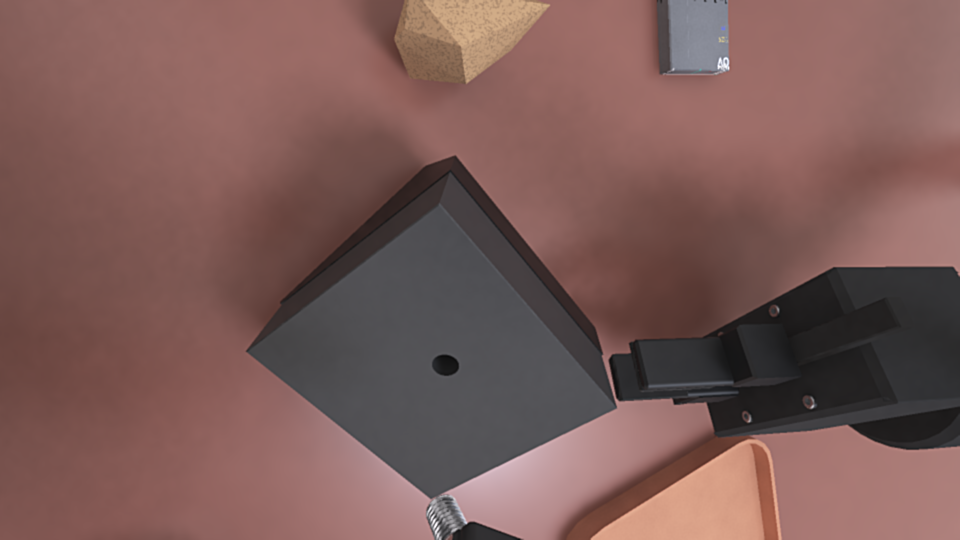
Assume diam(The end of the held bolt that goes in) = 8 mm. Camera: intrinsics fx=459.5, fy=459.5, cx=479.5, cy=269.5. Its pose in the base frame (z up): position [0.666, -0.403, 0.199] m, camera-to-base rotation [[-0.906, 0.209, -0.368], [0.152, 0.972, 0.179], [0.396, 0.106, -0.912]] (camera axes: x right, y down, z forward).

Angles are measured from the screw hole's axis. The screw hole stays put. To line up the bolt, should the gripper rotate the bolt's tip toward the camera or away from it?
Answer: Rotate the tip 18° toward the camera.

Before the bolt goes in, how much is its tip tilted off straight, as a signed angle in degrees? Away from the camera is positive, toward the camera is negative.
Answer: +18°

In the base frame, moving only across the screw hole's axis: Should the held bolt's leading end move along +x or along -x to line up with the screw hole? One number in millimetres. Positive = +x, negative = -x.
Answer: 2.6

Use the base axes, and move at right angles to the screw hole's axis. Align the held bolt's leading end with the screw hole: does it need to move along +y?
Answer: no

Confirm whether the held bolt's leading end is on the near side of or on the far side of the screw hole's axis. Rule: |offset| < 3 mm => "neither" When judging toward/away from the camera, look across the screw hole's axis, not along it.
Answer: far side

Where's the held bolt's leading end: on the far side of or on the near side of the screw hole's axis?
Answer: far side

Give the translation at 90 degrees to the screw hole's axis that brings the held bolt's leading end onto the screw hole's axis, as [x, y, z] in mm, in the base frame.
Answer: [2.6, -9.5, 2.0]

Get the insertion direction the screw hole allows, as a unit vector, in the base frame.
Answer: [-0.46, -0.30, -0.83]

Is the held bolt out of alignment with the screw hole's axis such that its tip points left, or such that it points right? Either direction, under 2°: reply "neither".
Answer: left

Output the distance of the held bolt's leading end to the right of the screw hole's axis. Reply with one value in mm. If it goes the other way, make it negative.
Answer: 4.4
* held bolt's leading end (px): (441, 508)
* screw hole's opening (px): (445, 365)
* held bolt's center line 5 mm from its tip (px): (447, 523)
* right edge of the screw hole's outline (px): (459, 367)
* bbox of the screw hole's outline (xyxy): [431, 354, 459, 375]
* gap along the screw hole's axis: 40.0 mm
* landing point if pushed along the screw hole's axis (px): (456, 389)
